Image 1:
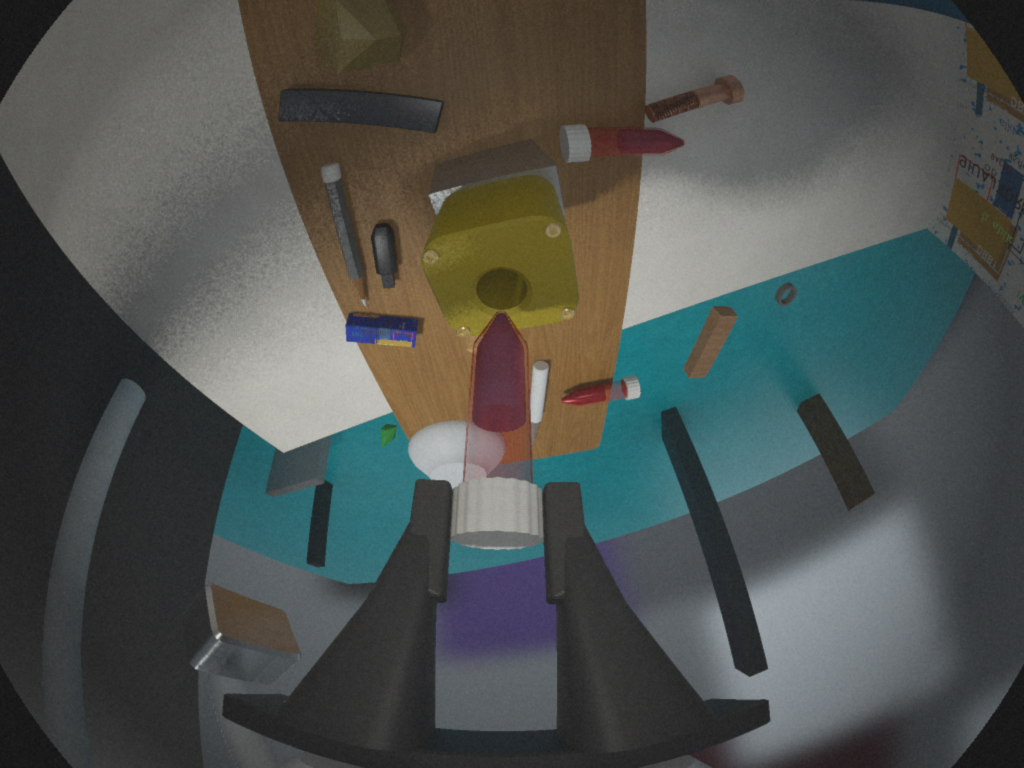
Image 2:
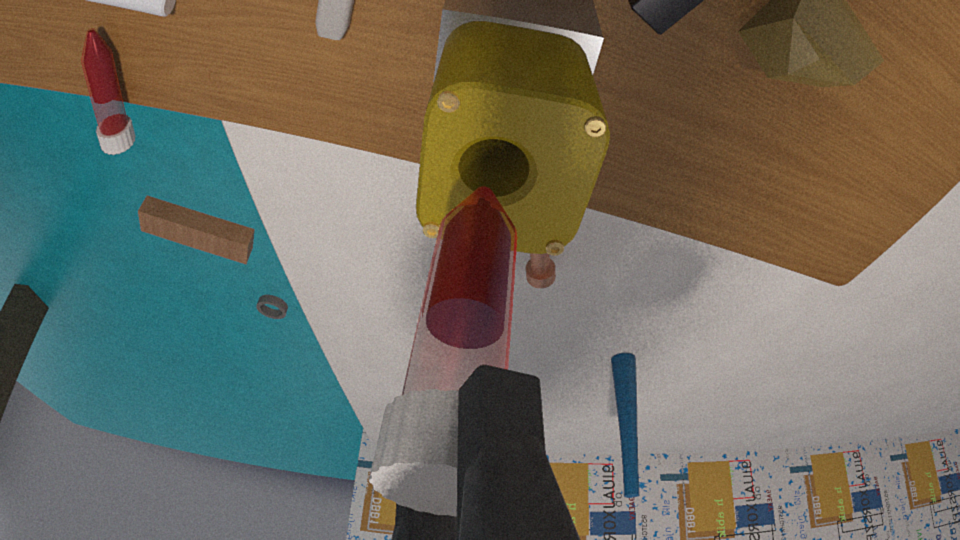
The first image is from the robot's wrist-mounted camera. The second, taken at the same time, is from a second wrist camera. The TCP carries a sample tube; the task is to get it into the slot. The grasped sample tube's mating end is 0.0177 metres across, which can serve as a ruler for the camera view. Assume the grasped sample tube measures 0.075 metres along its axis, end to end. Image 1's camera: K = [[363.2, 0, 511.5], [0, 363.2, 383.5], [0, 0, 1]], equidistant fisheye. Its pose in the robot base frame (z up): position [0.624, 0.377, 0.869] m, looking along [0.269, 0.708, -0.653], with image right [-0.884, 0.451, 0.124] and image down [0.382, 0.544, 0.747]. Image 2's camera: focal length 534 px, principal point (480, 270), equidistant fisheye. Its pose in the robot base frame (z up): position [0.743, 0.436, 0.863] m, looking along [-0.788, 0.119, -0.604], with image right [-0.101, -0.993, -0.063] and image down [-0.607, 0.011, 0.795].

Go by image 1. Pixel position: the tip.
(501, 315)
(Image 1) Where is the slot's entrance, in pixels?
(501, 293)
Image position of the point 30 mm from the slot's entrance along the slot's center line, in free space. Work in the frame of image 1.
(499, 351)
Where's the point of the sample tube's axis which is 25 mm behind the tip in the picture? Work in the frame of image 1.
(500, 371)
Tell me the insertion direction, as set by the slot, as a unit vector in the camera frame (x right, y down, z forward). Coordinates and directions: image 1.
[0.00, -0.77, 0.64]
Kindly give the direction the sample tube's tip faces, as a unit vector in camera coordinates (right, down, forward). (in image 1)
[0.00, -0.80, 0.60]
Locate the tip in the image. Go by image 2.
(484, 193)
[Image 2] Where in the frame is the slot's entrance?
(493, 173)
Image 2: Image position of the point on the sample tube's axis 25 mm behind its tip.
(473, 264)
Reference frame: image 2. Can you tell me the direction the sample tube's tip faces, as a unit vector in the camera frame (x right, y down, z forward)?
[0.09, -0.70, 0.71]
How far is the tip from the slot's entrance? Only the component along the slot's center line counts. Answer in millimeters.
9.8 mm
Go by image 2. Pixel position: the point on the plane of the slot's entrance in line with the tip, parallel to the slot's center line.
(485, 170)
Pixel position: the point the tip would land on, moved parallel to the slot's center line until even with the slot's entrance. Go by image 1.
(501, 298)
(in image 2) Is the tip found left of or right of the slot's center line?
left
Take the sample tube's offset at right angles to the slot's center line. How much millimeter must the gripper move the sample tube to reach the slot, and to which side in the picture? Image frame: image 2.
2.2 mm to the right
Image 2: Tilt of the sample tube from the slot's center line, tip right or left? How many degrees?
3° right
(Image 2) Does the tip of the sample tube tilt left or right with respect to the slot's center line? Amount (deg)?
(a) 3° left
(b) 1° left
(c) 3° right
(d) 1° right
c
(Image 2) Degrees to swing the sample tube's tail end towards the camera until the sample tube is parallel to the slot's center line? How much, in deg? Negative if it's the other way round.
-1
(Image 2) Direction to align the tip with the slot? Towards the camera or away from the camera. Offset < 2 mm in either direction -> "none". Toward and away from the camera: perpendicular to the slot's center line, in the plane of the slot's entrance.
none
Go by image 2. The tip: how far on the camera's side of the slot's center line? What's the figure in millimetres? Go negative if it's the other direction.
0.7
